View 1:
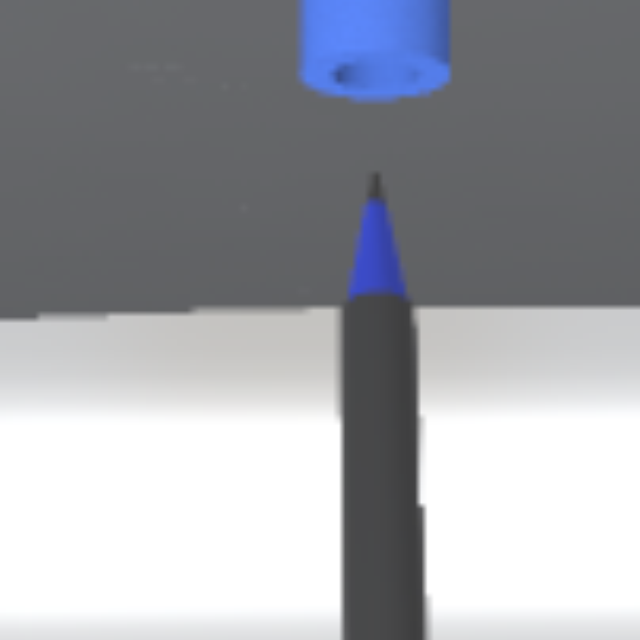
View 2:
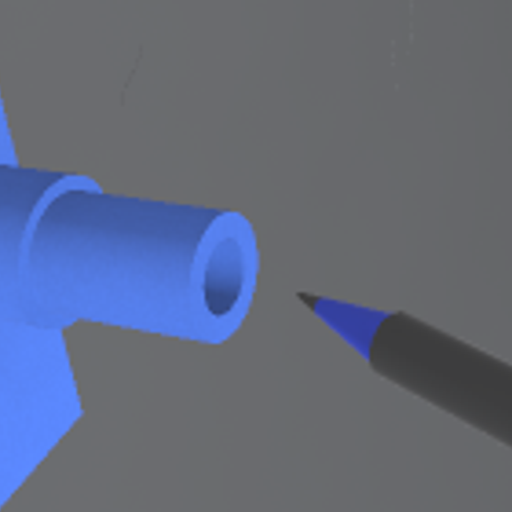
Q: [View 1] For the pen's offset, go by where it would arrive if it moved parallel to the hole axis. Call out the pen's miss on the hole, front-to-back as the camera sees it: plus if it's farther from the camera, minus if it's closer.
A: -1.1 mm

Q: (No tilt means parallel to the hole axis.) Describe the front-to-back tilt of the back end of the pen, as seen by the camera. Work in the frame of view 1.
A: Leaning toward the camera
